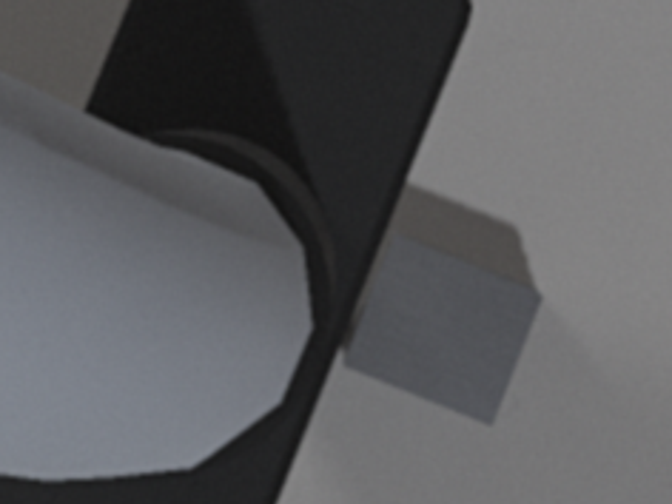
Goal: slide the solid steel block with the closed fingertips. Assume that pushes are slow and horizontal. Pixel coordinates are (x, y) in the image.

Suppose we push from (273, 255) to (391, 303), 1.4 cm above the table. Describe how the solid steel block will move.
It slides along with almost no turn.
